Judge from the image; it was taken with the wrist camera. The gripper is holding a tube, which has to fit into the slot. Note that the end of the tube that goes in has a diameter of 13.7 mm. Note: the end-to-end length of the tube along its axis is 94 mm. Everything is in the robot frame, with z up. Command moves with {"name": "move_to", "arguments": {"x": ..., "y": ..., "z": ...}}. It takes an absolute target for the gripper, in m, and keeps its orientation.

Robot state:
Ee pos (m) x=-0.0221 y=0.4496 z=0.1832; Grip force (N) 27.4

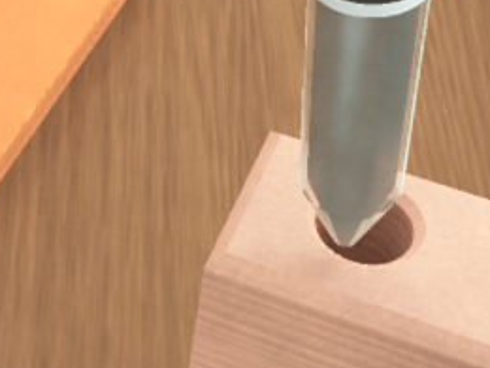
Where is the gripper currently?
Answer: x=-0.0221 y=0.4496 z=0.1832
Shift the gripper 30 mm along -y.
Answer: {"name": "move_to", "arguments": {"x": -0.0221, "y": 0.4196, "z": 0.1832}}
